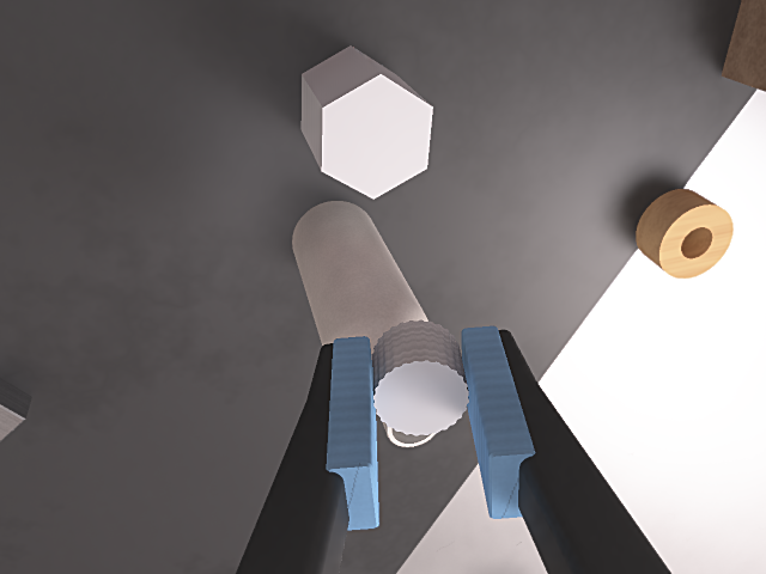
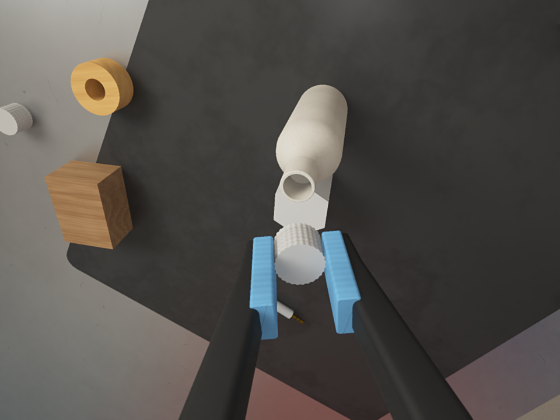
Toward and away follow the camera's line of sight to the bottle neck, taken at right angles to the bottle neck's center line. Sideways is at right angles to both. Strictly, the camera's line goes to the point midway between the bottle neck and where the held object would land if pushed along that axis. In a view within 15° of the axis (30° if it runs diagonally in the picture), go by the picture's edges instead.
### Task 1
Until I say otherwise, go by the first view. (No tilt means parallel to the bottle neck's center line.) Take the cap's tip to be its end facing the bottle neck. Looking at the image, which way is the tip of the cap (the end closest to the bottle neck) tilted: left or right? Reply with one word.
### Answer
right
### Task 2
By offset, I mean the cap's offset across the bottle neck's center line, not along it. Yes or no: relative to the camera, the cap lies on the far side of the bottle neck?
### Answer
No
